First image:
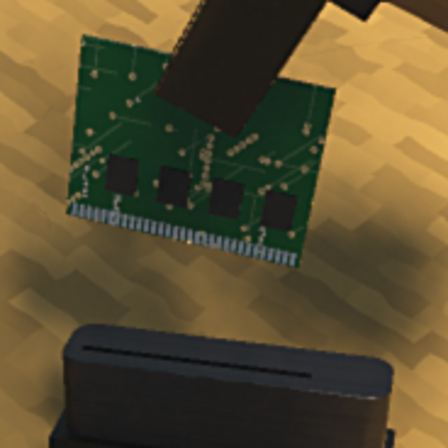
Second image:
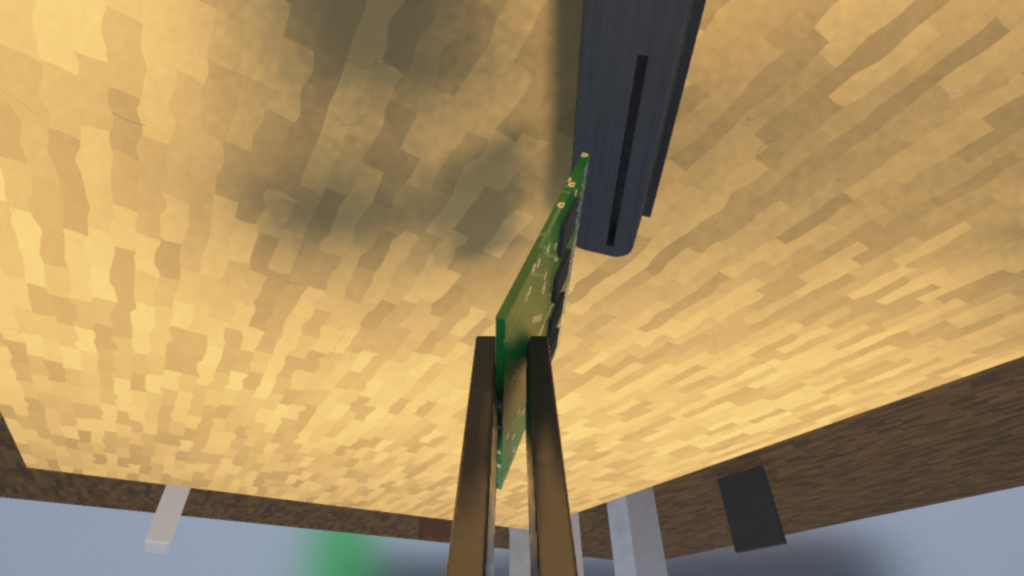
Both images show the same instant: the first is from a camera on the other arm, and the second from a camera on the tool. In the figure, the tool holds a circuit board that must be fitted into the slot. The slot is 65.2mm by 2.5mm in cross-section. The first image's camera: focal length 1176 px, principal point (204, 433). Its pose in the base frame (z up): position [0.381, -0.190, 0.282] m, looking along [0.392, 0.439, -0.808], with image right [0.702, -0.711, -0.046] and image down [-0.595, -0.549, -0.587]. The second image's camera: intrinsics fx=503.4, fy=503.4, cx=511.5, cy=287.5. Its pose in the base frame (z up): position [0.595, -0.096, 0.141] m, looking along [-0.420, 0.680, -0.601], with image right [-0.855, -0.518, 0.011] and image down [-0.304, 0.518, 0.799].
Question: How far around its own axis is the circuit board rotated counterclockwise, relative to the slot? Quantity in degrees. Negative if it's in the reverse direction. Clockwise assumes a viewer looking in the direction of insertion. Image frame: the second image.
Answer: -1.3

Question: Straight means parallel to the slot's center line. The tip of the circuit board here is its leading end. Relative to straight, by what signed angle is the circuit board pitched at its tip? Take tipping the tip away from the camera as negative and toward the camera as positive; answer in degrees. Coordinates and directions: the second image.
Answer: -6.5°

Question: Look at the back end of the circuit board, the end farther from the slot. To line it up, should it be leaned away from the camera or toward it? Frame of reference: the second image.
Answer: Away

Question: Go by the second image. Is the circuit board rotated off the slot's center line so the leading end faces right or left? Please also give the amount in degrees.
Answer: Right, 2.2°

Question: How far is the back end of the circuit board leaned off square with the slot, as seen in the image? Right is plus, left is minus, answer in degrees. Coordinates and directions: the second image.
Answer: -2.2°

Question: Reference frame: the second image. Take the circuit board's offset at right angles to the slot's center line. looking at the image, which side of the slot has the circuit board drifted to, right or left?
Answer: left

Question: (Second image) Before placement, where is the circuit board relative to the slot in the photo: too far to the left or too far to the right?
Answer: It's too far to the left.

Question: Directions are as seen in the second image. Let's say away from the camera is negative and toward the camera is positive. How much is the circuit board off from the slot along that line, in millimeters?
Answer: -6.3 mm

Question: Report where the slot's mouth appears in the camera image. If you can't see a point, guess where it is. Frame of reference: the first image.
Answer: (194, 361)

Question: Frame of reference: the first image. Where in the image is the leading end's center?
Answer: (181, 240)

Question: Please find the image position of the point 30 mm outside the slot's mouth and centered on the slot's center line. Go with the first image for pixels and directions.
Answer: (197, 263)

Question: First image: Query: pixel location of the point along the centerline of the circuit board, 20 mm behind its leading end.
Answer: (192, 169)

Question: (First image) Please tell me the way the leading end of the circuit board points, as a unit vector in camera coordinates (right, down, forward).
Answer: [-0.14, 0.82, 0.56]

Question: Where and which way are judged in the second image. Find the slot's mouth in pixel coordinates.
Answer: (623, 168)

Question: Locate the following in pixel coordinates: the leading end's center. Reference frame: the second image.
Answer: (569, 263)

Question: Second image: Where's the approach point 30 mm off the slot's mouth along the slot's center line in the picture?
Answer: (597, 244)

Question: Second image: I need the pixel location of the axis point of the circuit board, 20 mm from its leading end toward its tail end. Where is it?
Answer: (544, 320)

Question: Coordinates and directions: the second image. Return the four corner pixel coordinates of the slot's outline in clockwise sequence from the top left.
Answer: (637, 55), (648, 57), (613, 246), (606, 244)

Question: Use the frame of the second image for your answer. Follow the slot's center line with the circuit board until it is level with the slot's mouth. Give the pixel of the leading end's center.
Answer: (601, 179)

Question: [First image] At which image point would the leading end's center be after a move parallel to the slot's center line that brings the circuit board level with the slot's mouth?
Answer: (180, 349)
